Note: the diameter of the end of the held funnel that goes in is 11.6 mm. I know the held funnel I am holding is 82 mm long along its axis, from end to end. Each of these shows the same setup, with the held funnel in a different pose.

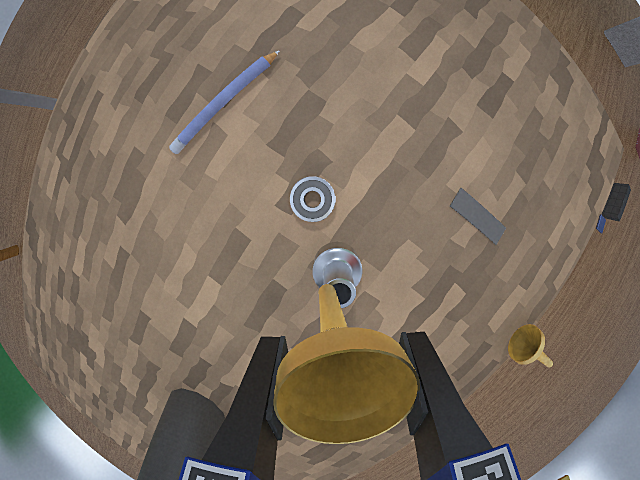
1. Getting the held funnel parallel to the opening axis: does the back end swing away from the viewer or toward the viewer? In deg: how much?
Toward, 0.2°
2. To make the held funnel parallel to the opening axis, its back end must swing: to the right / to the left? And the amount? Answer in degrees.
Left, 4.7°
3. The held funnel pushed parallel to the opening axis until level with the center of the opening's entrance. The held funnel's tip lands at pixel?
(327, 289)

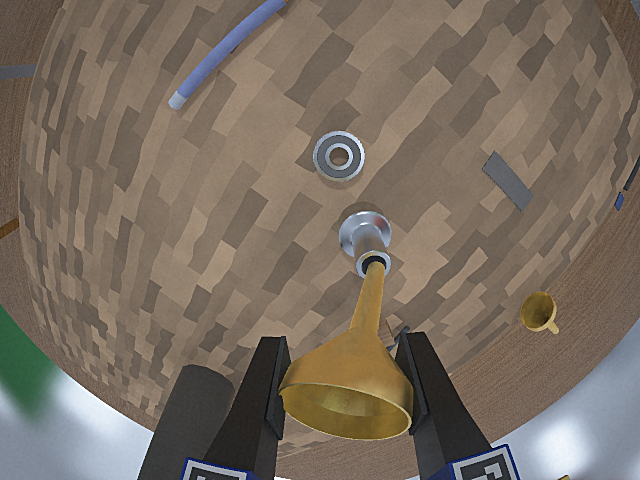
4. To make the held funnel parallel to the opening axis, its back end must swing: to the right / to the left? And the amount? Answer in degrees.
Right, 14.9°
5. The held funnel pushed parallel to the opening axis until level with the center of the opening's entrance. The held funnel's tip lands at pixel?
(375, 266)

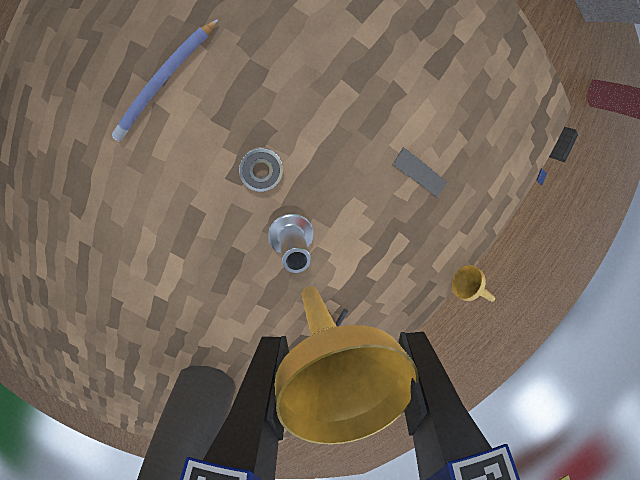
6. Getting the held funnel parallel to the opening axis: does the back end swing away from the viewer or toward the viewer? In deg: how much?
Away, 15.7°
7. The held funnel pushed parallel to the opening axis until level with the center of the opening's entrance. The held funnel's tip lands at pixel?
(302, 264)
